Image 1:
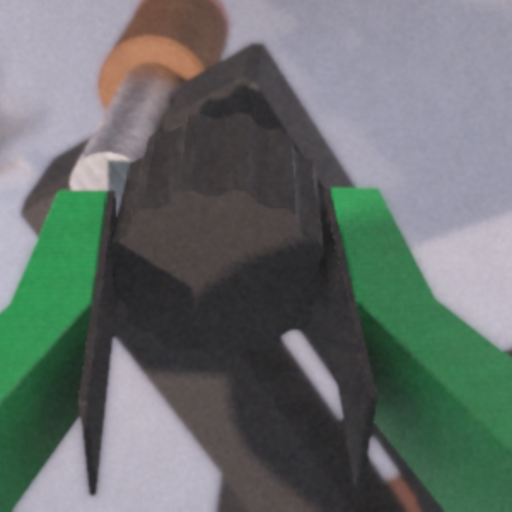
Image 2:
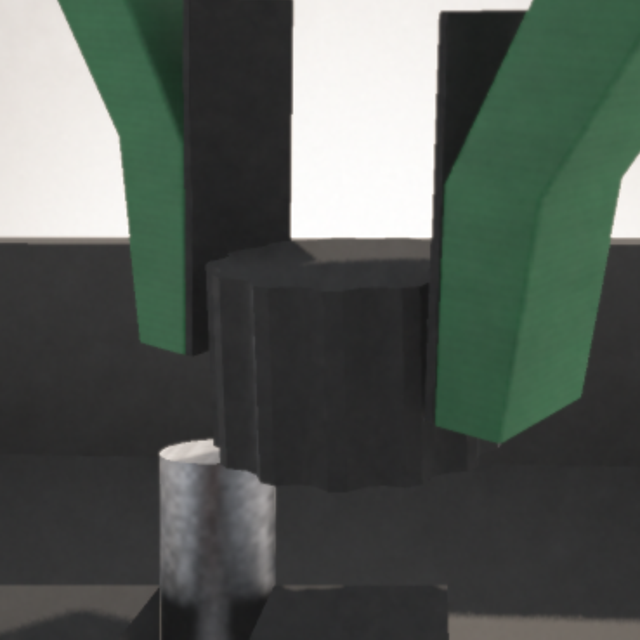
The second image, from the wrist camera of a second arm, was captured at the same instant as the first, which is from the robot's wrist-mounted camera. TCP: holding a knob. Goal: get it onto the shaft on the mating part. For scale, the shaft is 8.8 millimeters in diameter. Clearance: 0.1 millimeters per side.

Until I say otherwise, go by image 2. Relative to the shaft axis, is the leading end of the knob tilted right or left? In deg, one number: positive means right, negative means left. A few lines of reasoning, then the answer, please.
Leading end at (358, 438)
10 mm back along its center line: (355, 303)
If it were straight, that would be at (358, 300)
The difference has a component of 3.9 px left
At about 14.04 px/mm, that's 3.9 / 14.04 = 0.3 mm
Its rear end leans asin(0.3 / 10) = 2° that way, so its leading end points right
Answer: 2
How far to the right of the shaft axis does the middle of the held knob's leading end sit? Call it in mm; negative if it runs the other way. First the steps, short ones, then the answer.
Leading end at (358, 438), shaft at (217, 450)
Gap along the axis ≈ 2.2 mm
Pushed straight on, it lands at (358, 468)
Its miss has a component of 140.2 px right
Scale that way ≈ 13.51 px/mm
Offset = 140.2 / 13.51 = 10.4 mm
Answer: 10.4
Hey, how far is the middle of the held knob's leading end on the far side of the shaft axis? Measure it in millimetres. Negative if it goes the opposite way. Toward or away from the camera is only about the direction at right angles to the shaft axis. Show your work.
Image 2: leading end at (358, 438), shaft at (217, 450)
Image 1: leading end at (222, 195), shaft at (109, 188)
Let g be the gap along the axis, d the offset away from image 2's camera, and s the offset to the right in image 2
s ≈ 10.4 mm
In image 2 it looks 0.5 mm out along the axis: 0.98 g + 0.21 d - 0.01 s = 0.5
In image 1 it looks 11.2 mm across the axis (right is positive): -0.9 d + 0.43 s = 11.2
Solving: g = 2.2 mm, d = -7.5 mm
Answer: -7.5
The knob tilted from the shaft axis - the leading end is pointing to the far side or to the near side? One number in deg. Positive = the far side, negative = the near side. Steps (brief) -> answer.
If it were straight, the knob would be seen about 78° from end-on
It's seen about 71° from end-on
Its rear end leans 78 - 71 = 7° to the near side, so its leading end points to the far side
Answer: 7
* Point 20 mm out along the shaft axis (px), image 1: (59, 297)
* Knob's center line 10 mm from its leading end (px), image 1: (218, 257)
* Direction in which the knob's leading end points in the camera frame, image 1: [0.04, -0.49, 0.87]
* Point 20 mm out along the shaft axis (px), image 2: (216, 191)
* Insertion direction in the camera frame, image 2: [0.00, 1.00, 0.03]
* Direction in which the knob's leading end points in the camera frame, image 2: [0.01, 0.99, 0.16]
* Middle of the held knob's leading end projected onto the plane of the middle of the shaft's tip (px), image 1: (224, 185)
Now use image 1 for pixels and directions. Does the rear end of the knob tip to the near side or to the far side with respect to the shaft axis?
Far side
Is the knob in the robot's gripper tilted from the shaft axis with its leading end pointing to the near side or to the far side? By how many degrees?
5° to the near side
